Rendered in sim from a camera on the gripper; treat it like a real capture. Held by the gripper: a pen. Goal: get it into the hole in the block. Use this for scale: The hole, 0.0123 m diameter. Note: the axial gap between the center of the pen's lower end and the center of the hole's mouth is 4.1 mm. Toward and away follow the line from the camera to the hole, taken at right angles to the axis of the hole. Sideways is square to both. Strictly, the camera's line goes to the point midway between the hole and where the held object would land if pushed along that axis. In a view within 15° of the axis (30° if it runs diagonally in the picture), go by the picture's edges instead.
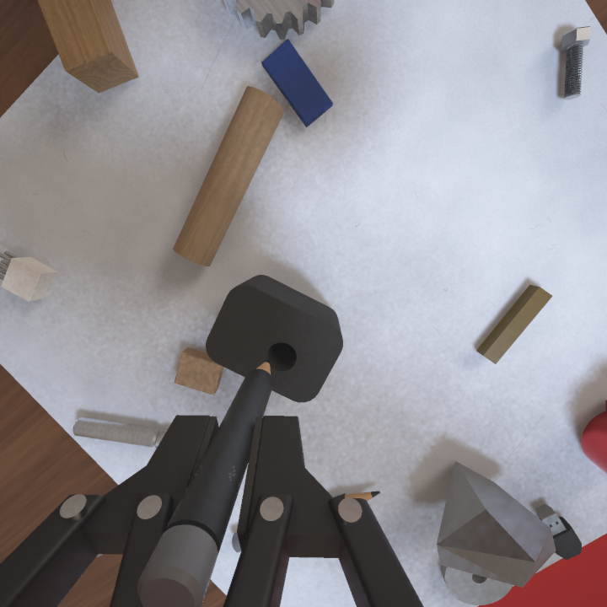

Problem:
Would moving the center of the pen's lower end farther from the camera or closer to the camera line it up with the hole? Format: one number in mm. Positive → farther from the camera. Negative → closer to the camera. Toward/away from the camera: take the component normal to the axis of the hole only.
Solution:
-2.0
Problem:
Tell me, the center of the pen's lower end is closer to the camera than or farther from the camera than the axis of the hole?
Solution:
Farther
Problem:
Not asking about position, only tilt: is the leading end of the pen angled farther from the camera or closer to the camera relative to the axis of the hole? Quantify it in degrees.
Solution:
Closer, 3°
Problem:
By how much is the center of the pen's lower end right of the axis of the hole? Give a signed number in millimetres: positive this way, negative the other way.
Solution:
-4.6
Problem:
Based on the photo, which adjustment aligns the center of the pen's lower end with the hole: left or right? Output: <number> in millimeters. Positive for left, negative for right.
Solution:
-4.6
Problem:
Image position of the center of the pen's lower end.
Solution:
(268, 360)
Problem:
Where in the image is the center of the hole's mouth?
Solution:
(281, 356)
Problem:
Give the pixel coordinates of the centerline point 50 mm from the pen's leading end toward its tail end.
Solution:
(235, 436)
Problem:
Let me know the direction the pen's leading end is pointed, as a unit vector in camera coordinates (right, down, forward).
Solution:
[0.06, -0.23, 0.97]
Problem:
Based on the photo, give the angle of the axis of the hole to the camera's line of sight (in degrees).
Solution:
20°
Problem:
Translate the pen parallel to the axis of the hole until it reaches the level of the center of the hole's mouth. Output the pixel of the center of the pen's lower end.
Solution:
(269, 357)
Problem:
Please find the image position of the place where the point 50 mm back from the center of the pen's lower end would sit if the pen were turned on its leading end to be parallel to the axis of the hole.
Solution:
(238, 428)
